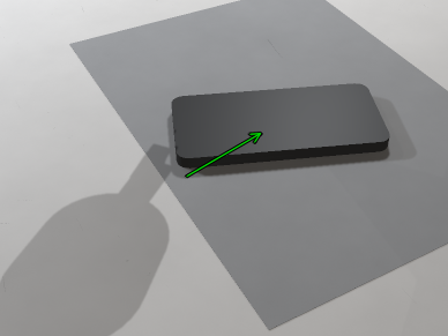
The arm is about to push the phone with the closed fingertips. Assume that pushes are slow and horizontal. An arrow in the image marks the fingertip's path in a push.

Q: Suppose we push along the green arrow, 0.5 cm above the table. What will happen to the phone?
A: It slides, and turns clockwise by about 20° (seen from above).
